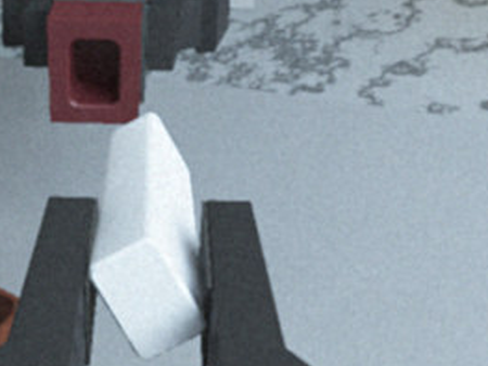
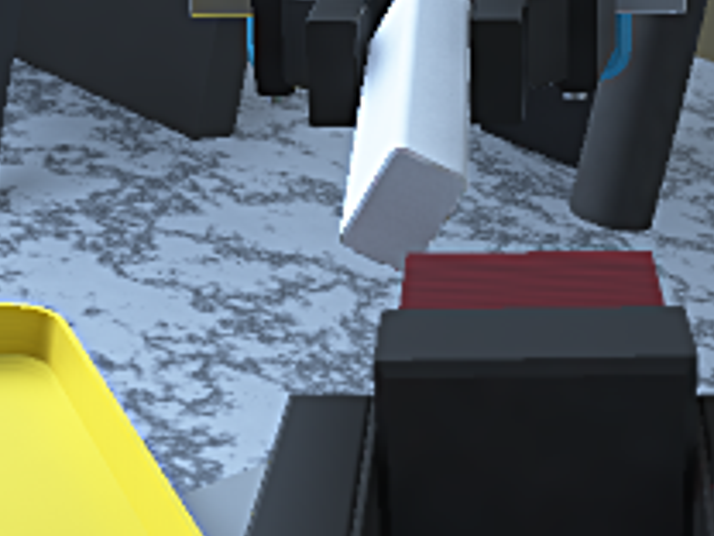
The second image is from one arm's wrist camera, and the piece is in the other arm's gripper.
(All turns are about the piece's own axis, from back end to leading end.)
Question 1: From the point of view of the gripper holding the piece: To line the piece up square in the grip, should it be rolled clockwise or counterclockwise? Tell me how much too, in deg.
30 deg clockwise
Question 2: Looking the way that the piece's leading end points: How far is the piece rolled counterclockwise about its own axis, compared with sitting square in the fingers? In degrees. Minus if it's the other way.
30
